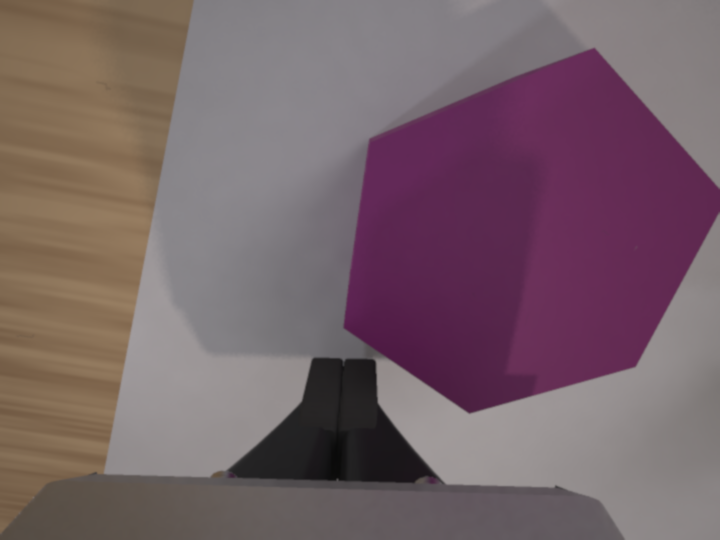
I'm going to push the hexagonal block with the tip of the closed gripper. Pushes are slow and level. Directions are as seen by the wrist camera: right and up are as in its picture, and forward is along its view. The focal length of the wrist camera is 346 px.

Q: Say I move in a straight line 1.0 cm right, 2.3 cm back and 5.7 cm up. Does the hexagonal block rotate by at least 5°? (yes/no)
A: yes

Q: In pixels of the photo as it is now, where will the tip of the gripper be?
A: (380, 191)
